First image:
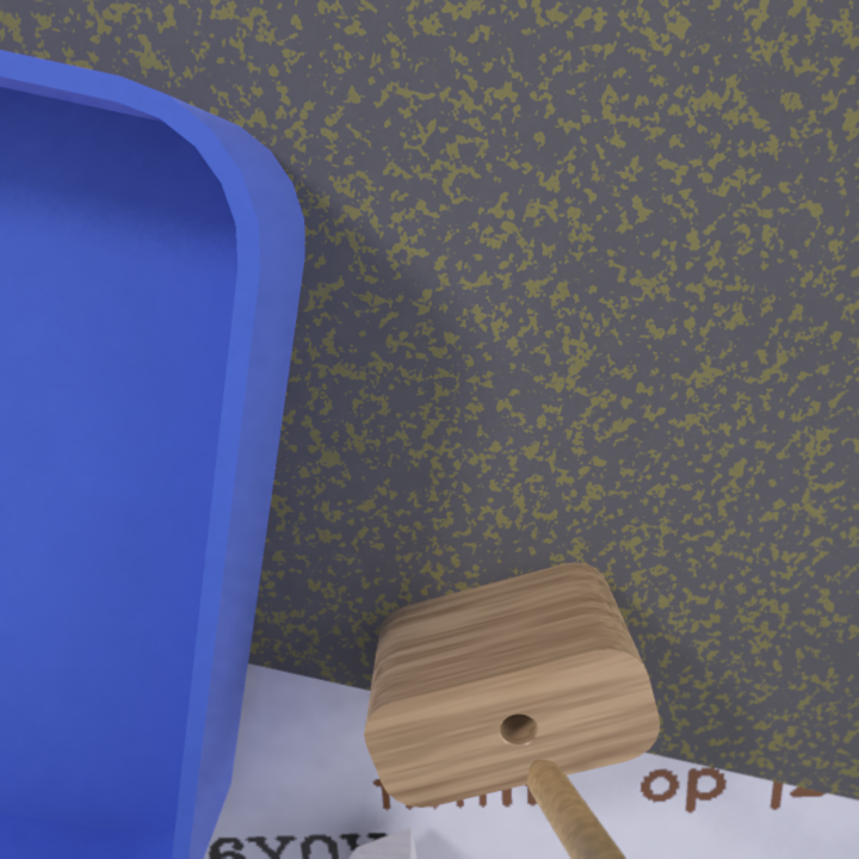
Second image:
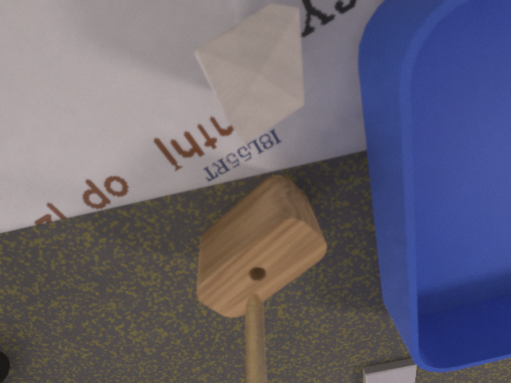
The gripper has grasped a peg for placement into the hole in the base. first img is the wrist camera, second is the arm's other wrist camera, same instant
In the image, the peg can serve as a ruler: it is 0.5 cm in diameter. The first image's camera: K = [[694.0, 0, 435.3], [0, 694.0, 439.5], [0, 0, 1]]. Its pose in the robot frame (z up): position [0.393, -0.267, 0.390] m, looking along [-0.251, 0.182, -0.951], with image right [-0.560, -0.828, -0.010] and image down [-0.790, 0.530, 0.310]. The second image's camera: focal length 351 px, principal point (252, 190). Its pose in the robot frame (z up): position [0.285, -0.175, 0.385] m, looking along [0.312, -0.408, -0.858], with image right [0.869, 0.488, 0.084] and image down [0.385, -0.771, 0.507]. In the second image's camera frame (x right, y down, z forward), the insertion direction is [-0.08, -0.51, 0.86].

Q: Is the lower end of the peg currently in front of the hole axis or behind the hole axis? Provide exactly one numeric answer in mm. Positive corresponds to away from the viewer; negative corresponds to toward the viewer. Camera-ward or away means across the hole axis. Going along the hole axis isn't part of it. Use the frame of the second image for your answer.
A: +1
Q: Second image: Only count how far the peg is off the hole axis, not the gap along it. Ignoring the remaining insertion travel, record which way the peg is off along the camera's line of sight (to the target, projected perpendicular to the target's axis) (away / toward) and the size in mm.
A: Away, 1 mm
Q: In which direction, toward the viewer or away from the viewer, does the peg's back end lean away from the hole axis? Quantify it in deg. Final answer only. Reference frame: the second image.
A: 19 degrees away
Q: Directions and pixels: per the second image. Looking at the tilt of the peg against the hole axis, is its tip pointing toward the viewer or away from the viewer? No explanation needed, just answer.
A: Toward
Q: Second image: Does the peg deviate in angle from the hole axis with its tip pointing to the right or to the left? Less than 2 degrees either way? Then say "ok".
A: Right
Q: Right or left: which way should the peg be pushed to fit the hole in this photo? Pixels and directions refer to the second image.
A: It should be pushed to the right.
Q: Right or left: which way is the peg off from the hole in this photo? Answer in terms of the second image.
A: It's off to the left.
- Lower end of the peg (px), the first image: (537, 767)
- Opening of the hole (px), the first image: (518, 730)
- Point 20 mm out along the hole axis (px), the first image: (536, 852)
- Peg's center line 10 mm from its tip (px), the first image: (565, 809)
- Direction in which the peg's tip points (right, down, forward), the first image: [-0.19, -0.04, 0.98]
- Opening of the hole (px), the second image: (257, 274)
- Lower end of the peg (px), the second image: (254, 295)
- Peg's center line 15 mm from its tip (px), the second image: (255, 351)
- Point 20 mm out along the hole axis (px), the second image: (264, 331)
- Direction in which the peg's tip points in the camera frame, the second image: [-0.02, -0.76, 0.65]
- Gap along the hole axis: 7 mm
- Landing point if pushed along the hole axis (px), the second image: (252, 276)
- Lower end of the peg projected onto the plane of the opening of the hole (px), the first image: (531, 729)
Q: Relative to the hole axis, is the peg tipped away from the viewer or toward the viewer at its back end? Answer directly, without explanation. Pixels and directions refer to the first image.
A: Toward
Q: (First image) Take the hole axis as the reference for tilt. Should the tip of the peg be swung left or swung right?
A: It should be swung right.
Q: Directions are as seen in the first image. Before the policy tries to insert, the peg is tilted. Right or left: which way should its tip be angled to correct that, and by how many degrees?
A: Right, 14 degrees
